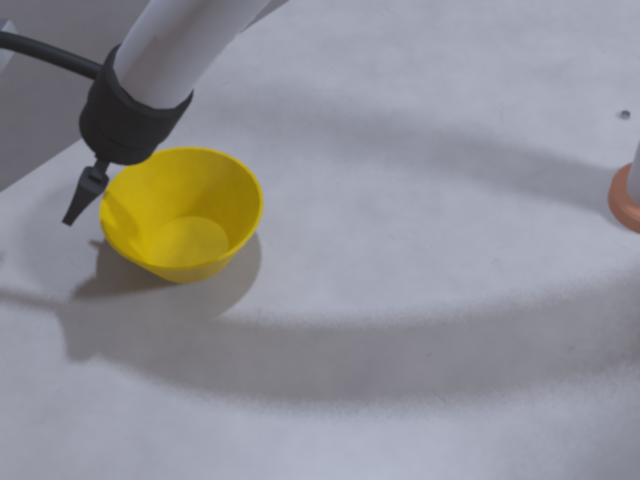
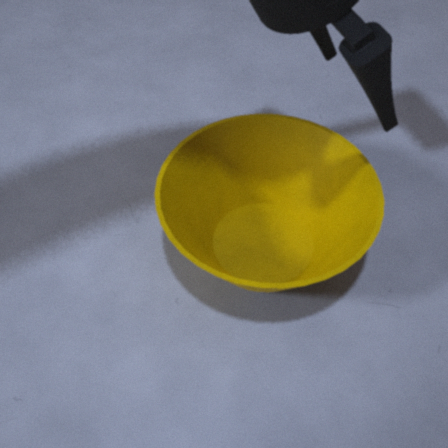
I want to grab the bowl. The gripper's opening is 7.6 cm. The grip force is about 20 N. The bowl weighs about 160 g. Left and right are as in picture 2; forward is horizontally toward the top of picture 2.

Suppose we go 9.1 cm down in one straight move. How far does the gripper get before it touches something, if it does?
About 3.6 cm
